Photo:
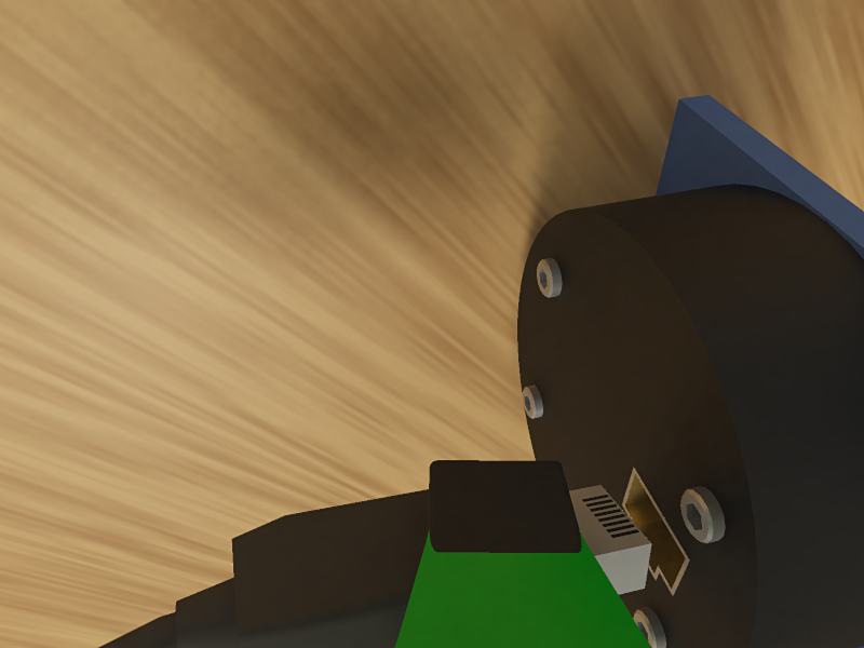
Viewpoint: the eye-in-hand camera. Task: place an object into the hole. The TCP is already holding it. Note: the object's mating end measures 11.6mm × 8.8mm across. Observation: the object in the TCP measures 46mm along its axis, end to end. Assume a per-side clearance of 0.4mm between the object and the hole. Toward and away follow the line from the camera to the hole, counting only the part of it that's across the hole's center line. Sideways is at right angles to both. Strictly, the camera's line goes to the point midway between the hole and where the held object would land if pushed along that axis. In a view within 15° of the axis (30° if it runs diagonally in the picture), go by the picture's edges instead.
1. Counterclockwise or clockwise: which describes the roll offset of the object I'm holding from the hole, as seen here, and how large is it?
Counterclockwise, 18°.
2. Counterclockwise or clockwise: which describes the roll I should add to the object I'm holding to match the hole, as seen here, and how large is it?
Clockwise, 18°.
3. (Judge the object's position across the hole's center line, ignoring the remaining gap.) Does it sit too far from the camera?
No.
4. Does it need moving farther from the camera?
Yes.
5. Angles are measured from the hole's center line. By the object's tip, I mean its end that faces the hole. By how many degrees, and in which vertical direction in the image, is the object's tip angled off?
2° down
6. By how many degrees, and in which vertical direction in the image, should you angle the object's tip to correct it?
2° up
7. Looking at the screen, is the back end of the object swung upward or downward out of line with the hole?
upward
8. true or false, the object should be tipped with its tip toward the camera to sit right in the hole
true
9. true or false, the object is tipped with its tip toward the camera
false
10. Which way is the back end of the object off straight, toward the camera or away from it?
Toward the camera, by 5°.
